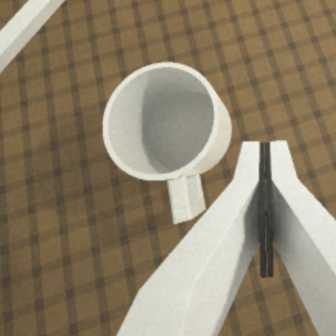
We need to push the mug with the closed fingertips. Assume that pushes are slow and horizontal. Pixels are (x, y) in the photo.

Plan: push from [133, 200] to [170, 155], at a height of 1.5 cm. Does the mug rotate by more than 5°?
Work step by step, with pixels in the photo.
In the photo, it goes mostly up.
The center of mass is at [180, 133]. Projected to the push's height, it's at [186, 136].
The push's line passes through the center of mass.
Pushing up, through the center of mass, slides it with almost no turn.
Answer: No
